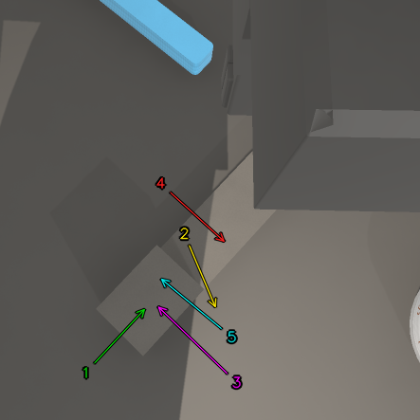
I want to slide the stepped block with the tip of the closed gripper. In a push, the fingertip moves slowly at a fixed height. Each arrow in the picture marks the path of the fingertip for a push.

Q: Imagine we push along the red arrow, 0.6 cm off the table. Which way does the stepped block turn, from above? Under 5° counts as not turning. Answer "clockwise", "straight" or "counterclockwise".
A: clockwise
